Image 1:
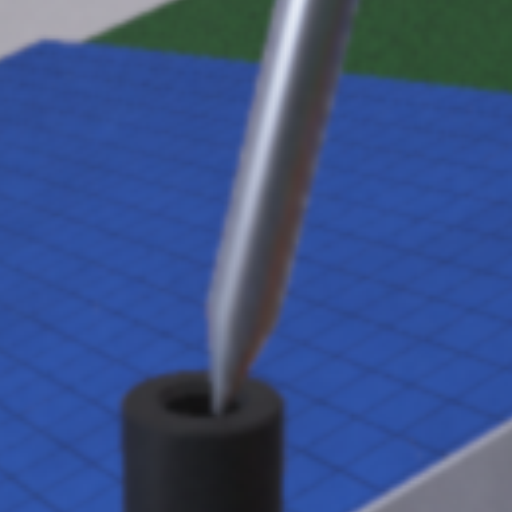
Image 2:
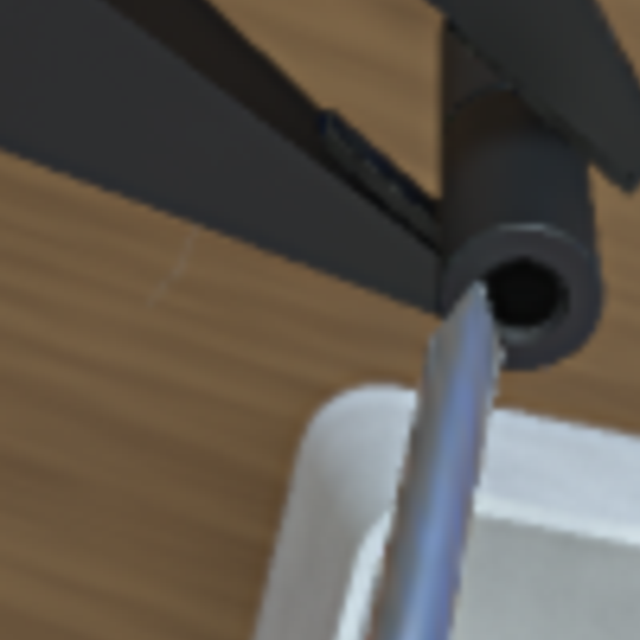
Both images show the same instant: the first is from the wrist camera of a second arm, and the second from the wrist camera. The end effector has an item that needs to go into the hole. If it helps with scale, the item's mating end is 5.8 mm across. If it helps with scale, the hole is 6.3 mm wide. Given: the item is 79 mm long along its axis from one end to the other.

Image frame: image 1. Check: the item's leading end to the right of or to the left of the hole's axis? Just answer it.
Right

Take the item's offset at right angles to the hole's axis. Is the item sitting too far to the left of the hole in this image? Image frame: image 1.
No

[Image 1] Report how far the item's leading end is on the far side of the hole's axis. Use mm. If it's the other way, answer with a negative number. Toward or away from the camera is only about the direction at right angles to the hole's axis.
-3.7

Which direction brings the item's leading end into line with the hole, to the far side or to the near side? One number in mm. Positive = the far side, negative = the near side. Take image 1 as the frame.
3.7

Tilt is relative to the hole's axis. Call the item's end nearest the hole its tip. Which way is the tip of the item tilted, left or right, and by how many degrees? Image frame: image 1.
Left, 12 degrees

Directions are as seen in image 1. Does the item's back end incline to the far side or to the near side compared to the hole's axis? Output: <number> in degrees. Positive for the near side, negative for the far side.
-1
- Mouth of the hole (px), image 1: (203, 398)
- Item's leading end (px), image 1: (218, 412)
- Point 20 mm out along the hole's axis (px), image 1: (202, 160)
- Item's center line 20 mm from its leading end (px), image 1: (276, 174)
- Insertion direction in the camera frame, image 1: [-0.02, 0.91, 0.42]
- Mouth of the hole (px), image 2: (521, 300)
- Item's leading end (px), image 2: (478, 284)
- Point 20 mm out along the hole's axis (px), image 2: (529, 426)
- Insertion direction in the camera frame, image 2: [-0.02, -0.52, 0.85]
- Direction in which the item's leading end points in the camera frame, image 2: [0.11, -0.66, 0.75]
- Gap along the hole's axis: 0.2 mm
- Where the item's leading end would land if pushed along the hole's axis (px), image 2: (478, 283)
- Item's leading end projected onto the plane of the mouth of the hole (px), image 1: (218, 415)

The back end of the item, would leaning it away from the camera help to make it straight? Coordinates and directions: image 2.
No

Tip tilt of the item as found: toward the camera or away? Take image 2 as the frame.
As found, the tip is tilted 10° toward the camera.

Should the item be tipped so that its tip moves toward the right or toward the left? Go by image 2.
Its tip should move toward the left.

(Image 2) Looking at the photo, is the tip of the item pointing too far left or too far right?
It's pointing too far right.
